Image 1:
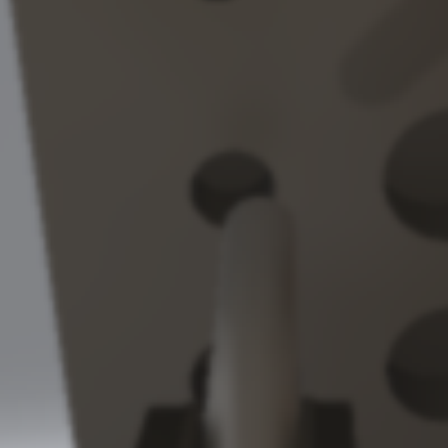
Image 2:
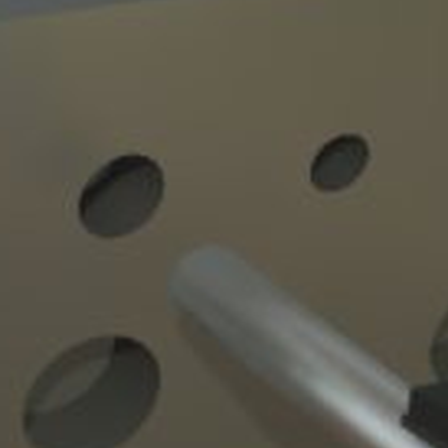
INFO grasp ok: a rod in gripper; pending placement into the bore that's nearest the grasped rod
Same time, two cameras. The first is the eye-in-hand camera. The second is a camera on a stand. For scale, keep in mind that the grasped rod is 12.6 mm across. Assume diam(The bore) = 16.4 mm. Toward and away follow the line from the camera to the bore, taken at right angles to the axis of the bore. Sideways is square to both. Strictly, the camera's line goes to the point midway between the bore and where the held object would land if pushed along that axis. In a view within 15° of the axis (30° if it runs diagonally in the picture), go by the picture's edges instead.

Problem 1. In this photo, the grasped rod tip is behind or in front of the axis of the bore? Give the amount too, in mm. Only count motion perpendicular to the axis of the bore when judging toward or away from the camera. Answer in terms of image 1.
in front, 2.8 mm
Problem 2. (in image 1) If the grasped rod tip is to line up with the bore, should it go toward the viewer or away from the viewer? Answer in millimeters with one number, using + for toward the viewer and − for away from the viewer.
-2.8
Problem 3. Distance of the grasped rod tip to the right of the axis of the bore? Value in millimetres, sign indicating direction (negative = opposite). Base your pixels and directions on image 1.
4.4
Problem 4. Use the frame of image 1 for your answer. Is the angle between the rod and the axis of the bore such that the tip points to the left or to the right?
right
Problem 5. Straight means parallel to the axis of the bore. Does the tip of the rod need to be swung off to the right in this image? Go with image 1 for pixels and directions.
No.
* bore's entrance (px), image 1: [233, 190]
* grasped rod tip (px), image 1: [260, 230]
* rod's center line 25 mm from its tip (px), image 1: [257, 299]
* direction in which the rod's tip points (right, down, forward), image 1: [-0.03, -0.44, 0.90]
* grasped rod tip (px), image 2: [202, 279]
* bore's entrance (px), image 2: [121, 196]
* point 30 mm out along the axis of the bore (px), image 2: [207, 274]
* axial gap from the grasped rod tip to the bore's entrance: 24.6 mm
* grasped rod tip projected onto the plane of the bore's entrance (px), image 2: [133, 216]
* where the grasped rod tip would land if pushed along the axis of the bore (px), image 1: [255, 175]
